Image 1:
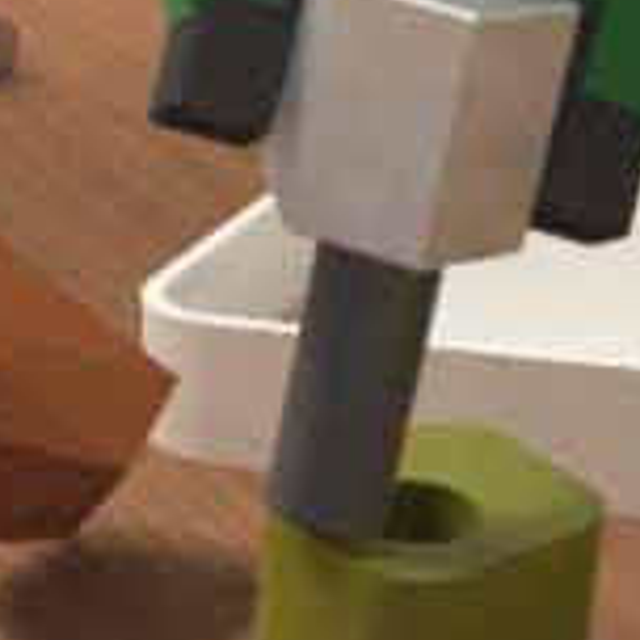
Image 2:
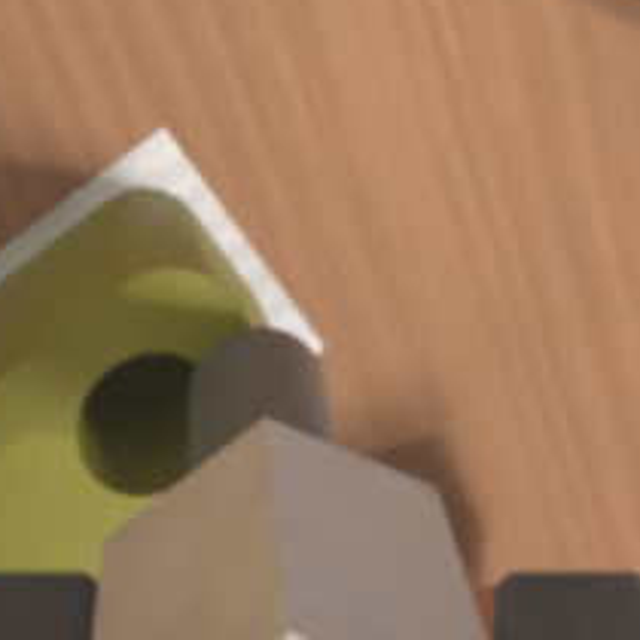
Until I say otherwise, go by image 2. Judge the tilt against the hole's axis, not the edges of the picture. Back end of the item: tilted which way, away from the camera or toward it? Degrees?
Toward the camera, 2°
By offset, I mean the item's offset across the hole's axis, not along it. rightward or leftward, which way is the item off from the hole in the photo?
rightward
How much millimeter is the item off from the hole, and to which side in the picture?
9 mm to the right
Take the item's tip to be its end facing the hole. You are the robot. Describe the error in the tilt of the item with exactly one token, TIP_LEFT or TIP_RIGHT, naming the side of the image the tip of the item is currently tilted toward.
TIP_RIGHT
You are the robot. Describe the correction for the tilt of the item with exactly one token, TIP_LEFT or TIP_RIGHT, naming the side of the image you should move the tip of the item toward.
TIP_LEFT
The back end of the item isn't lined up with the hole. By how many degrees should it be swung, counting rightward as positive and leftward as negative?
+7°
